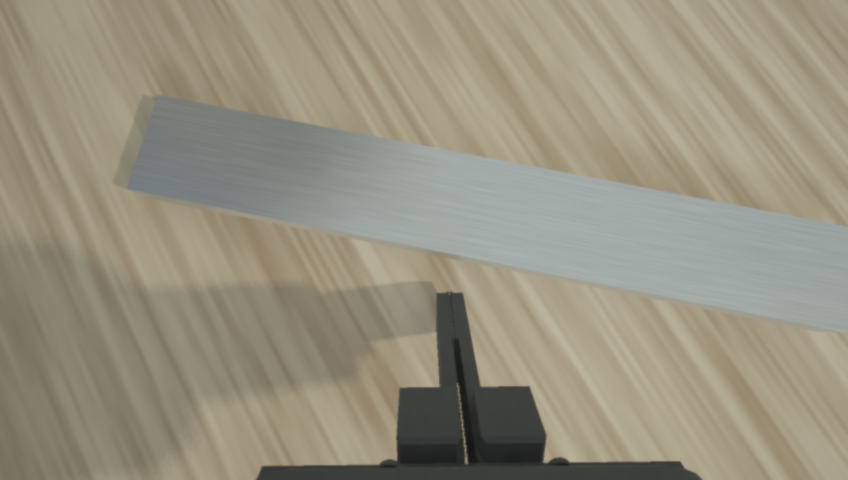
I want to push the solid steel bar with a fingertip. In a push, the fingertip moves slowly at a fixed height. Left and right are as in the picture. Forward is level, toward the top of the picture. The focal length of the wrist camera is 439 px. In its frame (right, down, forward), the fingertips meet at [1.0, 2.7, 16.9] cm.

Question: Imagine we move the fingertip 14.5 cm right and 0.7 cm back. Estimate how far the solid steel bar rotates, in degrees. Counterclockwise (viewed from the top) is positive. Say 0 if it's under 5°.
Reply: 0

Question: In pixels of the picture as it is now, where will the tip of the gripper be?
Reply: [827, 330]
